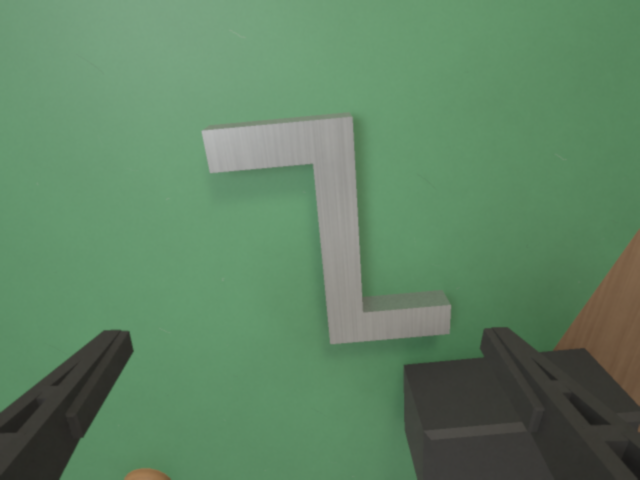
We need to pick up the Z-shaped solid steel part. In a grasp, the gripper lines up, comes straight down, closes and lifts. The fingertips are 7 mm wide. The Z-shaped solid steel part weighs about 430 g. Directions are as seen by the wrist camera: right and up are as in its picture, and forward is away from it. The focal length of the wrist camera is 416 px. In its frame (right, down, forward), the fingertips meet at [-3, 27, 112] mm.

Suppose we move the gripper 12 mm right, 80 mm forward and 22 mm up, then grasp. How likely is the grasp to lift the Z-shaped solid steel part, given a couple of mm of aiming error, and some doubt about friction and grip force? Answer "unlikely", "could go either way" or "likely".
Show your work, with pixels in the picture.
Open fingertips: [236, 251] and [440, 251]
Their height above the table: 20 mm
Way in: clear.
Between the pads: nothing. They close 5 mm short of it.
Answer: unlikely

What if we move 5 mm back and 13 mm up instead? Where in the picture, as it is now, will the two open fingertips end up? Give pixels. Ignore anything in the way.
[123, 293] and [488, 291]

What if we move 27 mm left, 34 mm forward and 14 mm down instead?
[98, 356] and [367, 354]
